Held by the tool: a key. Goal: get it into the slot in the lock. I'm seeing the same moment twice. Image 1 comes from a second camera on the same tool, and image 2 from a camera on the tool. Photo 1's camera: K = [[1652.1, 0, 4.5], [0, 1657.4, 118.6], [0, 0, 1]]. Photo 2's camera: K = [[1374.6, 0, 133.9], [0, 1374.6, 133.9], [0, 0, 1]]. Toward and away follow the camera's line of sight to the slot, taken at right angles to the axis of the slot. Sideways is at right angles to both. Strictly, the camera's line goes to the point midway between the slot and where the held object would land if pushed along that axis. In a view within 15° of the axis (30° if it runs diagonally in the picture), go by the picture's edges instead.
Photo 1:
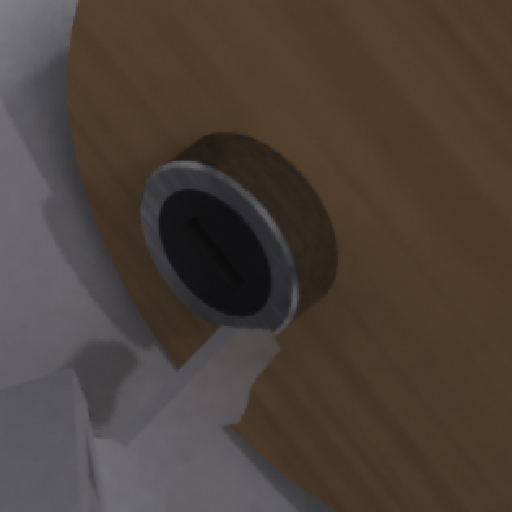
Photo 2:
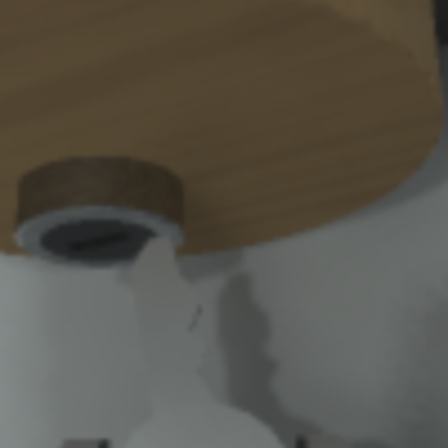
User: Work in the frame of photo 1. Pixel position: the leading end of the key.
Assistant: (266, 338)

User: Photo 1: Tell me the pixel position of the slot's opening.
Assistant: (213, 253)

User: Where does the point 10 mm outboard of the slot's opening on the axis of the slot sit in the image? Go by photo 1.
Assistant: (142, 308)

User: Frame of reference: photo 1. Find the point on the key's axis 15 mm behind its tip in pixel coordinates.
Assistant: (163, 448)

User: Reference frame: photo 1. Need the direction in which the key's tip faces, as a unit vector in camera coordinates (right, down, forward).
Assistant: [0.67, -0.56, 0.49]

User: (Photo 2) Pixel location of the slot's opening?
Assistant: (100, 241)

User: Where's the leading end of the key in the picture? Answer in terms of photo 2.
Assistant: (160, 241)

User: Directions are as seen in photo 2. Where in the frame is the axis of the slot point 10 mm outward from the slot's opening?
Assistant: (99, 328)

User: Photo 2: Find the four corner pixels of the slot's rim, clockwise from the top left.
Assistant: (65, 244), (122, 231), (134, 237), (78, 251)

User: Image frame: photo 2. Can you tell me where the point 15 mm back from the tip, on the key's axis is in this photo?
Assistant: (183, 378)

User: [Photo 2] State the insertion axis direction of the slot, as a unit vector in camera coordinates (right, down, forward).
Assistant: [-0.01, -0.91, 0.42]

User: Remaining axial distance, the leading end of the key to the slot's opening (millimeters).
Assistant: 2.3 mm

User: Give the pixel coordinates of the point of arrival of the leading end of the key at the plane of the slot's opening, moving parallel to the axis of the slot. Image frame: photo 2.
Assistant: (159, 220)

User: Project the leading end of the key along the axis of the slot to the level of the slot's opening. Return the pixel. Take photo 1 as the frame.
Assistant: (282, 324)

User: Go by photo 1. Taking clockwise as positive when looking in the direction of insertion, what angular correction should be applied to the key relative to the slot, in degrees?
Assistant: -30°

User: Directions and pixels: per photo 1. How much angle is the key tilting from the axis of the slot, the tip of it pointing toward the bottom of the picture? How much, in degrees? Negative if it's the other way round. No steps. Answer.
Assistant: -6

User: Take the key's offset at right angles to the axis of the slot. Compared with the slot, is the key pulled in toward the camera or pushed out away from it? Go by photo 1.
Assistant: Pulled in

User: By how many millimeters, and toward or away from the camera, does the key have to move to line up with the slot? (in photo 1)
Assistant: 1.3 mm away from the camera.

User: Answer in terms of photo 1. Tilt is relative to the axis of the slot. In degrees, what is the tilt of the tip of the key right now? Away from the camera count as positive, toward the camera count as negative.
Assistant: -5°

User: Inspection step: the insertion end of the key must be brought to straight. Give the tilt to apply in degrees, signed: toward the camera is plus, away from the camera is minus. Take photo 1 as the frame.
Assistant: -5°
